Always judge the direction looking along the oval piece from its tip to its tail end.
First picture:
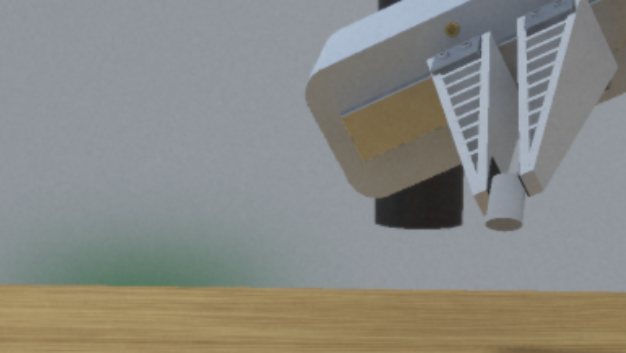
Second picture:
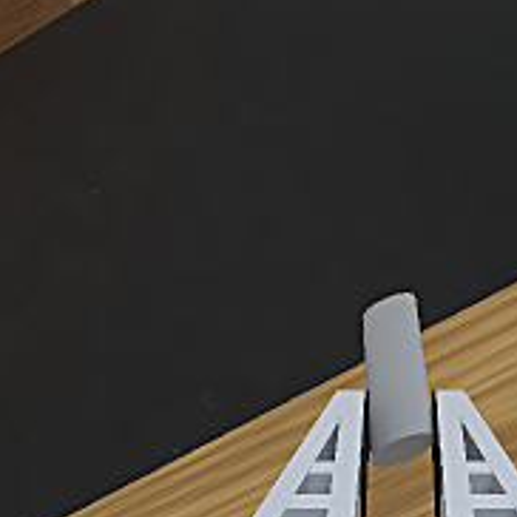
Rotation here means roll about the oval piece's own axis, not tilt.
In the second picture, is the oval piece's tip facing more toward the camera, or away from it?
away
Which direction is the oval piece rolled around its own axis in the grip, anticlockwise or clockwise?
clockwise
